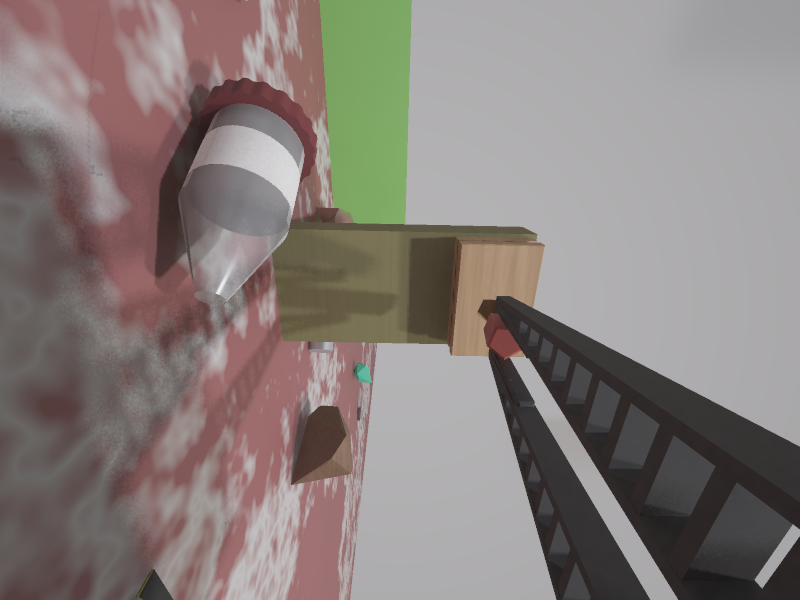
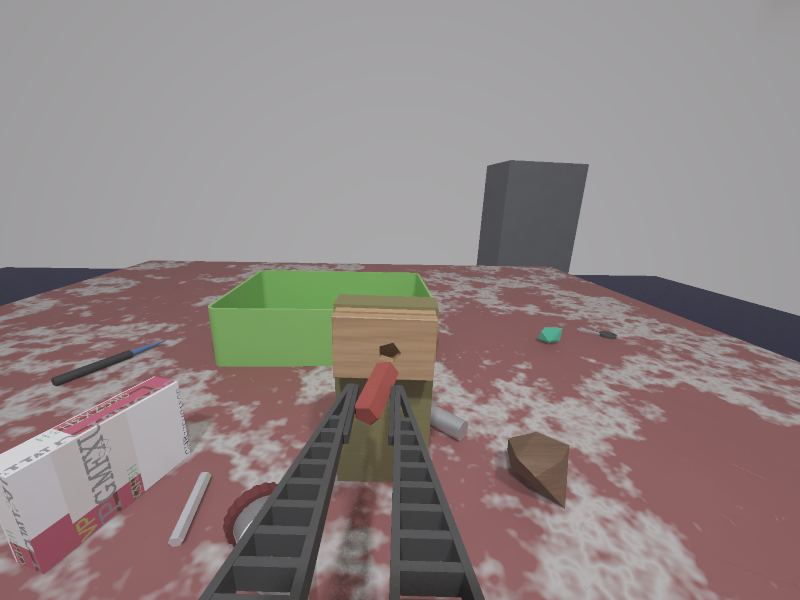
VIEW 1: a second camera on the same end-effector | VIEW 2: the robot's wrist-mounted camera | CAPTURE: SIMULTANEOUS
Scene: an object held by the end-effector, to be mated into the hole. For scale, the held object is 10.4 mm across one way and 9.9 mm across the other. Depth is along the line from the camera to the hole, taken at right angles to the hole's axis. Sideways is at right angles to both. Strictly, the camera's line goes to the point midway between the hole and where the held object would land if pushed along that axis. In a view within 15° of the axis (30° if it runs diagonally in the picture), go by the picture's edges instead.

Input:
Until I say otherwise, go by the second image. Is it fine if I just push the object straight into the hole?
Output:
No. Swing the object's back end 14 degrees right and 13 degrees to the near side, pivoting on its leading end. Shift the object 0.7 mm to the near side. Then slide it straight in.
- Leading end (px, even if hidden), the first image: (498, 325)
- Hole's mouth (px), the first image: (490, 310)
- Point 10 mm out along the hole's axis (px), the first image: (496, 321)
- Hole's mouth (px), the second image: (389, 353)
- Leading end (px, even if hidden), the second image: (387, 369)
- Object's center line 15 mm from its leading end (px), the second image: (375, 393)
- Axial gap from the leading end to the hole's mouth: 14.3 mm
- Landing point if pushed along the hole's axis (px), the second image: (388, 354)
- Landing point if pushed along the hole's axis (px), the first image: (488, 309)
